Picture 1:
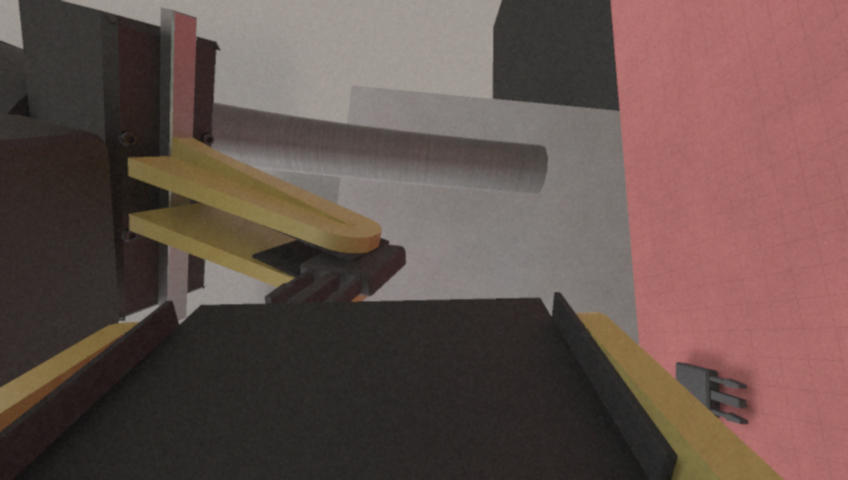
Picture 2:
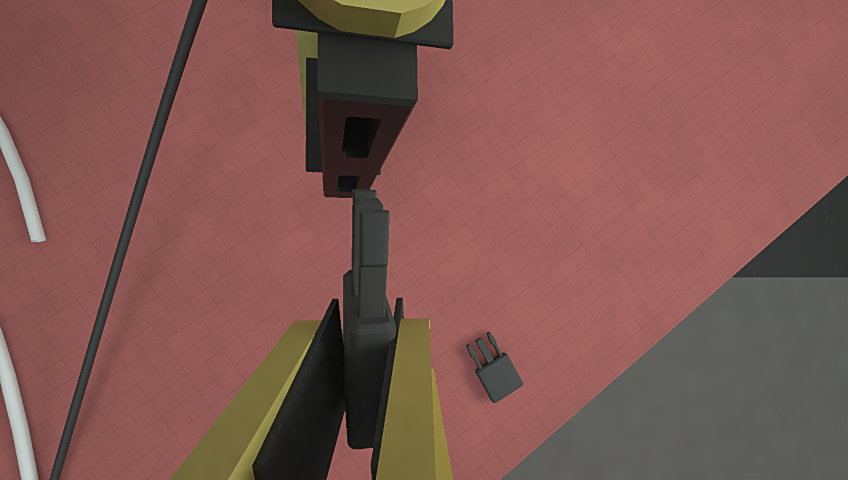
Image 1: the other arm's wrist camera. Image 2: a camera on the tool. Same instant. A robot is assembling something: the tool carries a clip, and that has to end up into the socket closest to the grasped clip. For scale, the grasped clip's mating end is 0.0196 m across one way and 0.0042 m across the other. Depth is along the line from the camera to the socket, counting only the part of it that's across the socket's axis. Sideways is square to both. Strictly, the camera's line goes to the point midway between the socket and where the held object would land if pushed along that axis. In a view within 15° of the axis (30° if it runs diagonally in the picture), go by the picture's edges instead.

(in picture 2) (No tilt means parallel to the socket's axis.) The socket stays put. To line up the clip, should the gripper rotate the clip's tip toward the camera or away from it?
Rotate the tip 22° away from the camera.
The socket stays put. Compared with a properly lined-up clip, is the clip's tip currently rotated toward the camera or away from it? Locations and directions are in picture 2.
The tip is rotated 22° toward the camera.
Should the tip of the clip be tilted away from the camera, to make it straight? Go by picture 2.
Yes
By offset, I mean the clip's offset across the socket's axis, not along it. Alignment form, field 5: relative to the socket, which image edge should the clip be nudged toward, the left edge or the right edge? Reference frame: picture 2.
Left edge
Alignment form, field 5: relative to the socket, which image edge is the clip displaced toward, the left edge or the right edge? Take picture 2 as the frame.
Right edge
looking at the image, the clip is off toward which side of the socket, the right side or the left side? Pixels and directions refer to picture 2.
the right side
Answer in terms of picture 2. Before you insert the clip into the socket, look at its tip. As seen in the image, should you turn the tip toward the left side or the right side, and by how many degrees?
The left side, 2 degrees
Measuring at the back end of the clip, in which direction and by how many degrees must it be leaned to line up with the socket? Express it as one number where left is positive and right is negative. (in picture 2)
-2°
